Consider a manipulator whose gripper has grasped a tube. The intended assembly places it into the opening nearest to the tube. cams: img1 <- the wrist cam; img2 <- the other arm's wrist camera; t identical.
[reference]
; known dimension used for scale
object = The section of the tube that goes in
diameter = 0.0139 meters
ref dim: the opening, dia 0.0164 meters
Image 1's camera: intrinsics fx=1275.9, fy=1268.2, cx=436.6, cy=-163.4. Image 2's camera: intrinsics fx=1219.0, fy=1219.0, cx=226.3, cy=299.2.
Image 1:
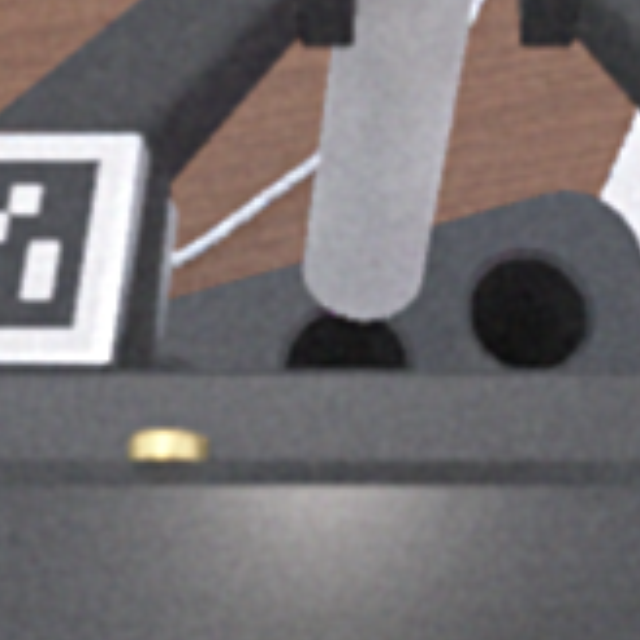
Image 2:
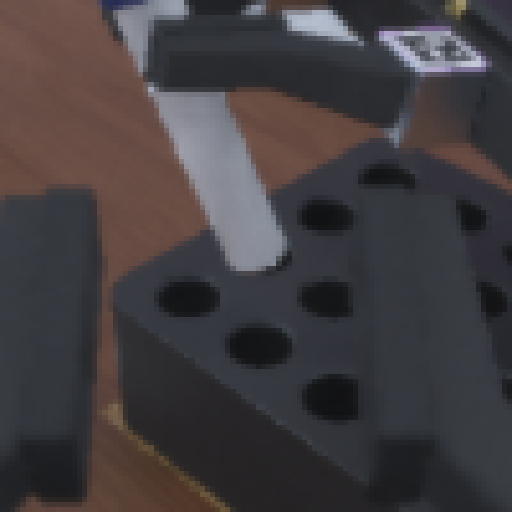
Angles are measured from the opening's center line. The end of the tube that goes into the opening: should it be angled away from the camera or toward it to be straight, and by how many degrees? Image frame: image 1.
Away from the camera, 18°

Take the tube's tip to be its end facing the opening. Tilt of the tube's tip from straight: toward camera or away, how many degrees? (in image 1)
Toward, 18°

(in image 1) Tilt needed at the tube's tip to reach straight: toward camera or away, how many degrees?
Away, 18°

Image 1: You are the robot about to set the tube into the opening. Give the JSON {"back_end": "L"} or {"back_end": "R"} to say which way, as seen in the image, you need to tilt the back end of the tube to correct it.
{"back_end": "L"}

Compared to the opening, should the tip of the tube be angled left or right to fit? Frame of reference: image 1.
Right.

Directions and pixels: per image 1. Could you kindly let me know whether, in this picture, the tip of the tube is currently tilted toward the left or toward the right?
The tip is tilted toward the left.

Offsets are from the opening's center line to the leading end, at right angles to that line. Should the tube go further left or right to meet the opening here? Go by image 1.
left
